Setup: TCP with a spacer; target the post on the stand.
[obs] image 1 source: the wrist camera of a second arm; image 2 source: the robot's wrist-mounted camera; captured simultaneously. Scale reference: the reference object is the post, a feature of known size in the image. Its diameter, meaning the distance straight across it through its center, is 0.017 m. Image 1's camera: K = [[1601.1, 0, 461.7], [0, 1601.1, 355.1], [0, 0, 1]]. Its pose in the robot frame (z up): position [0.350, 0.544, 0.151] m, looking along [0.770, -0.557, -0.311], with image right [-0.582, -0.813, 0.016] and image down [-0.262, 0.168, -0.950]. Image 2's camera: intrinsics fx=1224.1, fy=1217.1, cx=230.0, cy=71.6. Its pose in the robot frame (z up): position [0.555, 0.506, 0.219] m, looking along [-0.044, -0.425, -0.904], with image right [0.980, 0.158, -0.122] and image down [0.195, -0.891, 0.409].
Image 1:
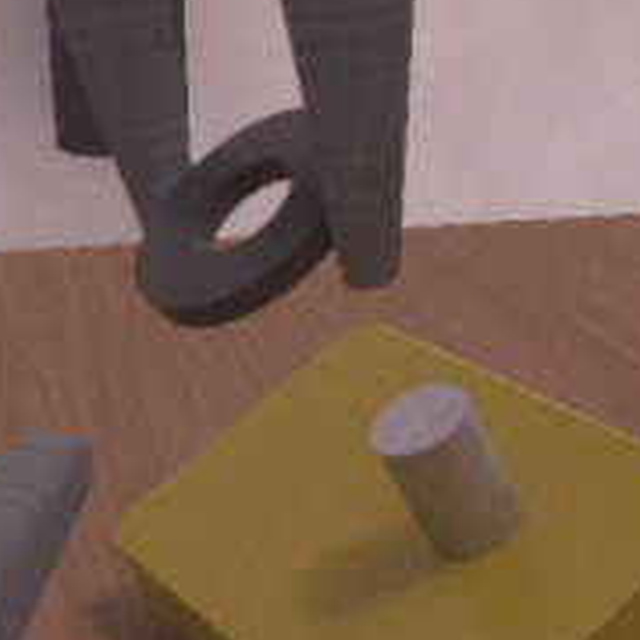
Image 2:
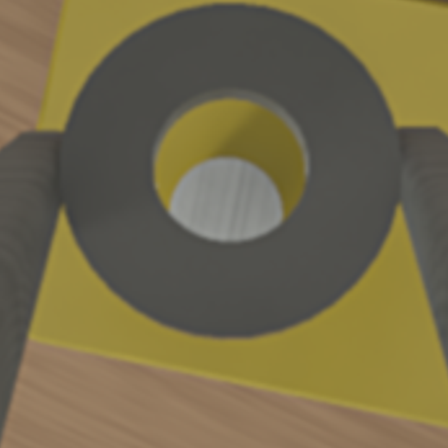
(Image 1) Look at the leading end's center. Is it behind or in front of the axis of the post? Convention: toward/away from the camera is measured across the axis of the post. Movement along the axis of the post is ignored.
in front
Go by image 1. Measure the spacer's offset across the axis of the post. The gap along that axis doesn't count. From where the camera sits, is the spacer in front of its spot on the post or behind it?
in front
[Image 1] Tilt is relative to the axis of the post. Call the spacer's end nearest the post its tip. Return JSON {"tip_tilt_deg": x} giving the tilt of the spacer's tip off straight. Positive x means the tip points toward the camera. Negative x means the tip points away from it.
{"tip_tilt_deg": -5}
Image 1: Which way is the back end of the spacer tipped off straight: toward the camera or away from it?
The back end is tipped toward the camera.
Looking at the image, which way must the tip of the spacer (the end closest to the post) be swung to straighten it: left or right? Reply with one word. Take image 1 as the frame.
left
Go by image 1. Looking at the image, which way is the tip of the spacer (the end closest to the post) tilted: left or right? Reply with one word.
right
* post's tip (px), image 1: (418, 418)
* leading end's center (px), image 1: (260, 225)
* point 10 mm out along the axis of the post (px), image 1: (392, 372)
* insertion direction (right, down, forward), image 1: [0.38, 0.75, 0.54]
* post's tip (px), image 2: (225, 213)
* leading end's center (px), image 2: (230, 171)
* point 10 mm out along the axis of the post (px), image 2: (223, 216)
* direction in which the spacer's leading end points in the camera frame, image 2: [0.00, 0.27, 0.96]
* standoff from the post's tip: 44.2 mm
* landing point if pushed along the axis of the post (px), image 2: (238, 171)
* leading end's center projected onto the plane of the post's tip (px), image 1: (385, 443)
